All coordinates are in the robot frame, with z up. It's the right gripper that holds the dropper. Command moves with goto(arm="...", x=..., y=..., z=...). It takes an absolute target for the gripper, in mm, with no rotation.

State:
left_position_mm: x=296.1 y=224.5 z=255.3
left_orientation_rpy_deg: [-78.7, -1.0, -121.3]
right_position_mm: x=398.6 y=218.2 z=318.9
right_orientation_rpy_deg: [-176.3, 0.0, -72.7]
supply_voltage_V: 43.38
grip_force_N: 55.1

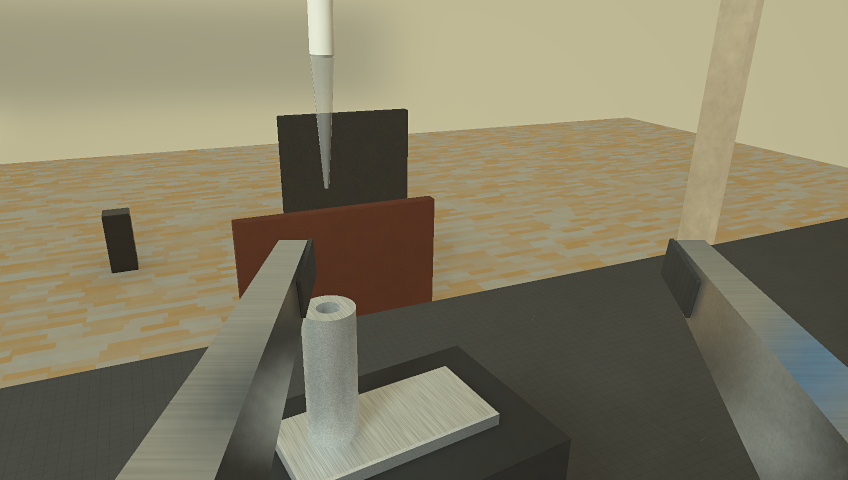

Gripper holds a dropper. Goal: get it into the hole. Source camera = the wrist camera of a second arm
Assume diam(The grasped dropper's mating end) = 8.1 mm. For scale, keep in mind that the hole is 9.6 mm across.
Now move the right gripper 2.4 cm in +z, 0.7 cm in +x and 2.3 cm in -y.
goto(arm="right", x=405.6, y=195.2, z=342.9)

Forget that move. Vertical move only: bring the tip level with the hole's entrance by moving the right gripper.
goto(arm="right", x=398.6, y=218.2, z=270.6)
